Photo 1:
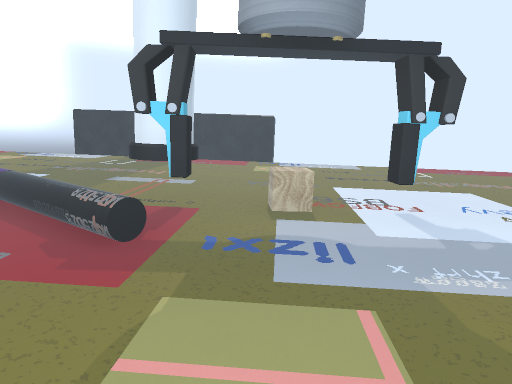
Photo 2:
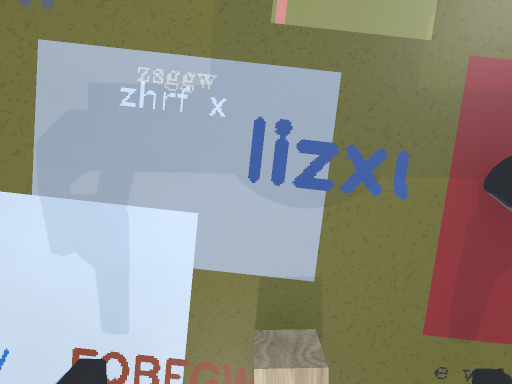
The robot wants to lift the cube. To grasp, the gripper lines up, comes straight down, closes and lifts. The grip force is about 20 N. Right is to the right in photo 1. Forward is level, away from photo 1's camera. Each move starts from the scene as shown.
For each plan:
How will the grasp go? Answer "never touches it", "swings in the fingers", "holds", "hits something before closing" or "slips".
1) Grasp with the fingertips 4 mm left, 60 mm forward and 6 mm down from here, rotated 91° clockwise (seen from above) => hits something before closing
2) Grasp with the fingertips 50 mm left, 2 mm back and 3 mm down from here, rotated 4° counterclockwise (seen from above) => hits something before closing
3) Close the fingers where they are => holds
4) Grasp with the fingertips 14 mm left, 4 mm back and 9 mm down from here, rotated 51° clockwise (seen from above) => slips
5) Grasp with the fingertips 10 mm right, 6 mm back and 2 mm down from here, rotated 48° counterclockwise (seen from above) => slips
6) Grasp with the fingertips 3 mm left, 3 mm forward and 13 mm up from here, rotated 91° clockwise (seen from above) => never touches it
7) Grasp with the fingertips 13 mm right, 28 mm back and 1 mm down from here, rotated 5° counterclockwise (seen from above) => never touches it
